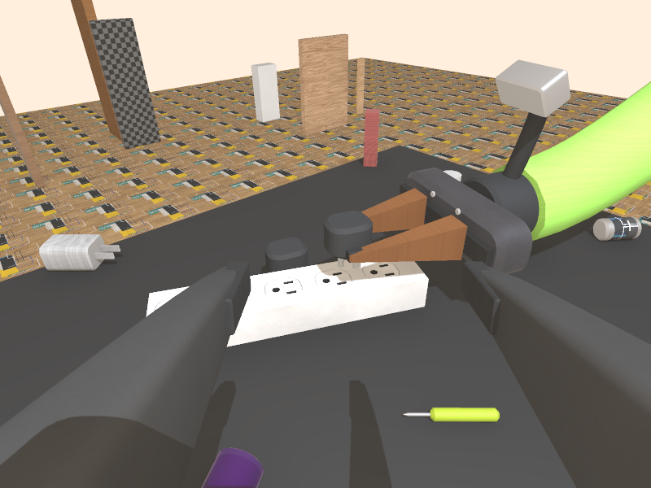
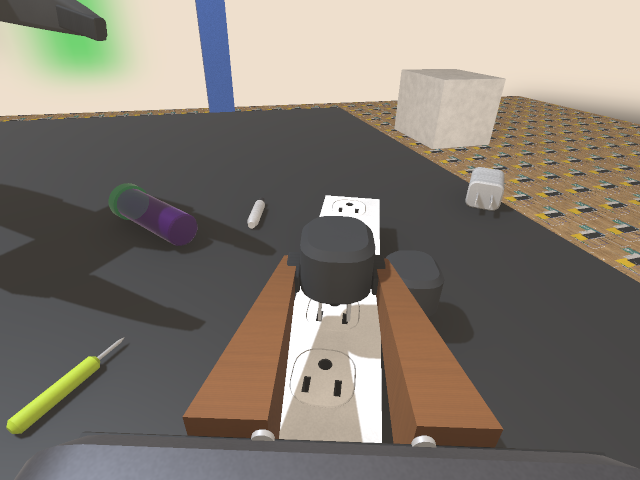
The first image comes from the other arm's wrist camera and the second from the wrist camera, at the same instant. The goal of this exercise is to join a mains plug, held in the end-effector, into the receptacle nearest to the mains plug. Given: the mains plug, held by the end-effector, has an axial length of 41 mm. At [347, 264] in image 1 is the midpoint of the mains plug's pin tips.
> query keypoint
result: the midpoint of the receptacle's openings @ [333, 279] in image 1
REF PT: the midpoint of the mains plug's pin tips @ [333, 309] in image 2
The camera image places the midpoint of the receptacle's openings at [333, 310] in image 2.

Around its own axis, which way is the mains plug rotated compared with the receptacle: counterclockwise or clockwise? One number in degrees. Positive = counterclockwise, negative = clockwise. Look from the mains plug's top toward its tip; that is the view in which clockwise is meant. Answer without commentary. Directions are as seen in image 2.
6
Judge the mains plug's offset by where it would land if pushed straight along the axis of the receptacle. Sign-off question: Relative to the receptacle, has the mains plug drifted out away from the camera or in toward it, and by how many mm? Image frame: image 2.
In toward the camera, 12 mm
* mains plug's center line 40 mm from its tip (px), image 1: [348, 220]
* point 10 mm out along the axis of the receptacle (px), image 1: [333, 269]
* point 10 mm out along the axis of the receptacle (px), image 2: [334, 294]
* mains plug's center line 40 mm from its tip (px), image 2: [337, 233]
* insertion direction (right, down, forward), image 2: [-0.02, 0.86, 0.51]
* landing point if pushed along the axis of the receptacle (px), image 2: [332, 327]
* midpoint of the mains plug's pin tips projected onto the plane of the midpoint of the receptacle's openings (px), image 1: [347, 276]
